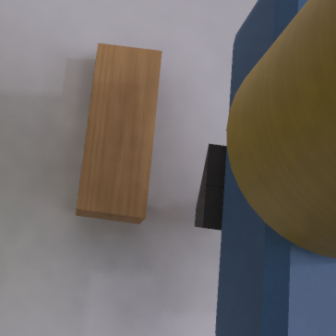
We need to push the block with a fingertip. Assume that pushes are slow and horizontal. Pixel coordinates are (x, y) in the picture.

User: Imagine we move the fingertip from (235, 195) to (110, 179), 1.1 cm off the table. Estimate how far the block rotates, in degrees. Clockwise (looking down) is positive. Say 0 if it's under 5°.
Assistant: 29
